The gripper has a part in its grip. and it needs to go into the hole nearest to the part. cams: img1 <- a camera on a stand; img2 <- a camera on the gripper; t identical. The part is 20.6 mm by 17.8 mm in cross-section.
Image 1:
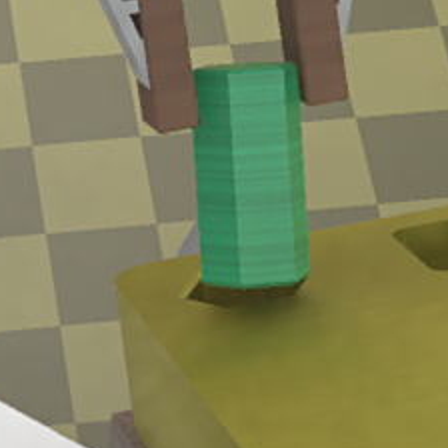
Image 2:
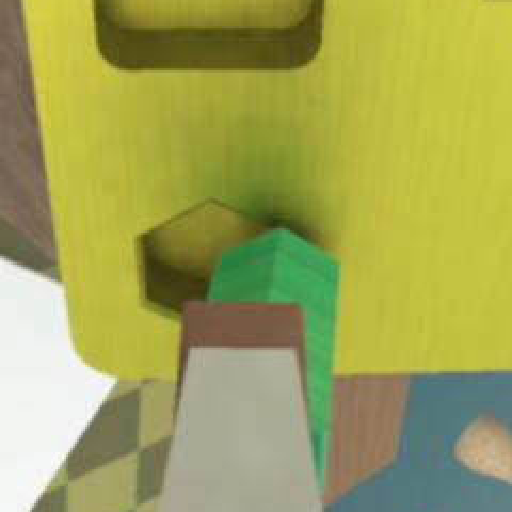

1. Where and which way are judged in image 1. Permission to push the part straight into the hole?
Not yet. Tilt the part's tail end 4° to the left and 11° toward the viewer, pivoting on its tip. Shift the part 2.2 mm to the left and 9.7 mm away from the viewer. Then push it straight in.
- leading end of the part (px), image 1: [256, 281]
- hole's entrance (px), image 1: [244, 283]
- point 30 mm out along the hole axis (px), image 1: [224, 130]
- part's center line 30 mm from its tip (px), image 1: [246, 118]
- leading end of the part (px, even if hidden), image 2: [279, 285]
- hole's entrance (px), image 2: [212, 271]
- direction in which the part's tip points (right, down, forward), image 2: [0.11, -0.60, 0.79]
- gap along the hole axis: 3.6 mm
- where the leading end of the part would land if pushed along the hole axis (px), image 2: [277, 270]
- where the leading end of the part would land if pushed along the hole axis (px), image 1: [258, 299]
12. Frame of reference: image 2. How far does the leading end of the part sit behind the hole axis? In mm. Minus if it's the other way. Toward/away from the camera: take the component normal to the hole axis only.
0.9
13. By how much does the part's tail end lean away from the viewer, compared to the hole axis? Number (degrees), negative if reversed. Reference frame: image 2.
-7
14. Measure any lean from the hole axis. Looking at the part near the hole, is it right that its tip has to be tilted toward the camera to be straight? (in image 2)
Yes
